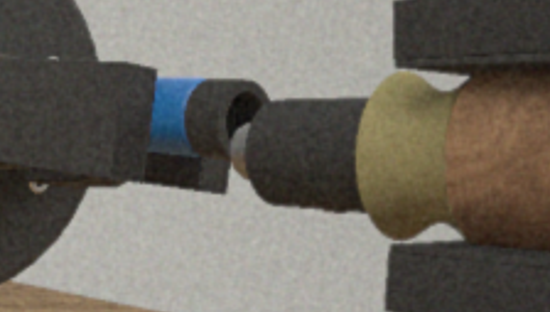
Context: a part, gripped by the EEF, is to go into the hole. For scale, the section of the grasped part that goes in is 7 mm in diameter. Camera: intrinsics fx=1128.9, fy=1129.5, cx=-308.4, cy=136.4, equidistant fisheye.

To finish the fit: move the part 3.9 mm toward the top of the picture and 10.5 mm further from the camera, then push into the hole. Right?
Not yet. Tilt the part's rear end 2.9° toward the bottom of the picture, pivoting on its tip. Then make that move, and push it straight in.
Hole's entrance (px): (246, 120)
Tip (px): (247, 151)
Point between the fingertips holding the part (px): (437, 157)
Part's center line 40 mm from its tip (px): (521, 159)
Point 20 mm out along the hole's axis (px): (358, 129)
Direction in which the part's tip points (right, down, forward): [-0.30, -0.01, 0.95]
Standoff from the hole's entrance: 10.6 mm
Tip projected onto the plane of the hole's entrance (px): (189, 145)
